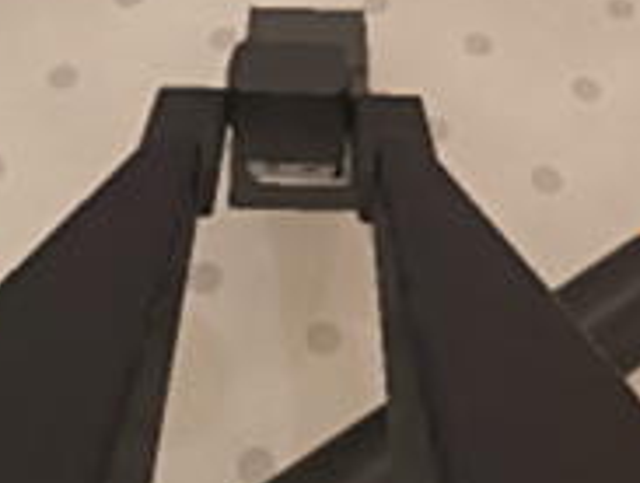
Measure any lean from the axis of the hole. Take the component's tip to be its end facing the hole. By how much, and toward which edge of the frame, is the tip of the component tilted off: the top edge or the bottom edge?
29° toward the bottom edge
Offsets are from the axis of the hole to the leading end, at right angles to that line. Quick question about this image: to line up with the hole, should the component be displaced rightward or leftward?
It should be displaced rightward.
